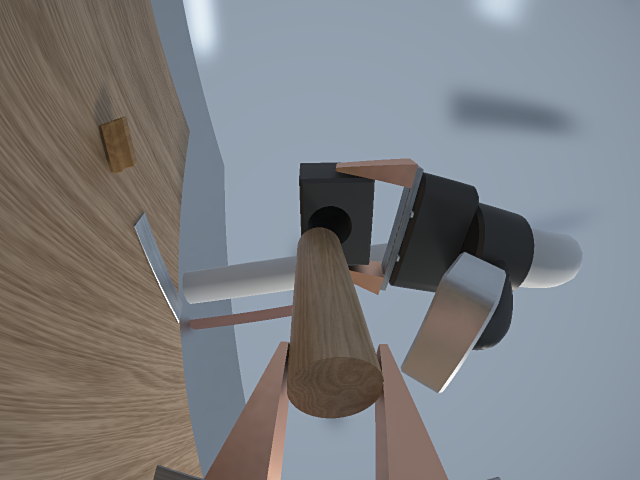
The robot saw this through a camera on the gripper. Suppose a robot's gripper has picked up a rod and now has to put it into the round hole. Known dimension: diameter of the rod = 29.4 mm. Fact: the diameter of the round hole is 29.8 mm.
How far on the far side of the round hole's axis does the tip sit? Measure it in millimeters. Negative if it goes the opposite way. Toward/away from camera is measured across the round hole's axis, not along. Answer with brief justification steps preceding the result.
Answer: Tip at (319, 248), round hole at (329, 227)
Gap along the axis ≈ 1.8 mm
Pushed straight in, it lands at (318, 247)
Its miss has a component of 17.8 px further from the camera
Scale that way ≈ 1.35 px/mm
Offset = 17.8 / 1.35 = 13.2 mm
So: 13.2
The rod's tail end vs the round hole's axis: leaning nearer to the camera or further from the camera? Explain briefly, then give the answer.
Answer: Tip at (319, 248)
50 mm back along its center line: (323, 282)
If it were straight, that would be at (324, 292)
The difference has a component of 9.1 px nearer to the camera
At about 1.57 px/mm, that's 9.1 / 1.57 = 5.8 mm
Its tail end leans asin(5.8 / 50) = 7° that way, so its tip points further from the camera
So: nearer
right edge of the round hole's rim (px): (351, 223)
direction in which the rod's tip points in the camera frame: [-0.04, -0.33, 0.94]
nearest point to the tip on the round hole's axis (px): (330, 228)
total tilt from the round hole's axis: 7 deg
